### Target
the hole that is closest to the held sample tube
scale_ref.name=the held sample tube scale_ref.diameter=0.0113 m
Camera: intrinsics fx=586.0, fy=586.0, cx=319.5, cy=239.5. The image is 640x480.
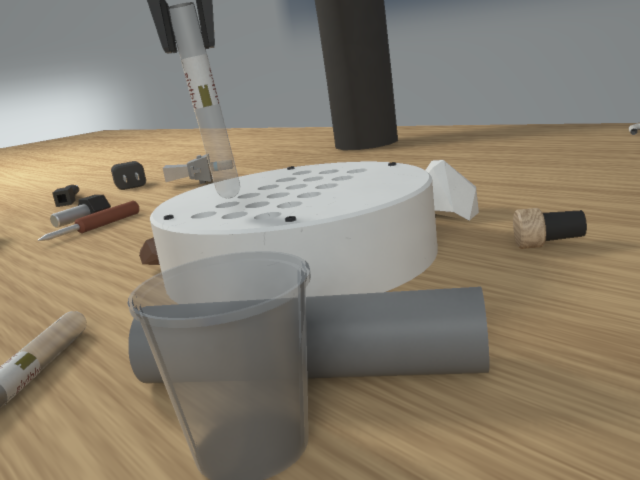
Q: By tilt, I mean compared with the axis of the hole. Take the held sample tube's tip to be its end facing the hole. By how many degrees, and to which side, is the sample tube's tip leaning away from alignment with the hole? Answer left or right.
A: 4 degrees, right
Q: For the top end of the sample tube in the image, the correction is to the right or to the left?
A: right
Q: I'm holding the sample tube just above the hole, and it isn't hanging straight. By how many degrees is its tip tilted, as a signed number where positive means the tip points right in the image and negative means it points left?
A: 4°
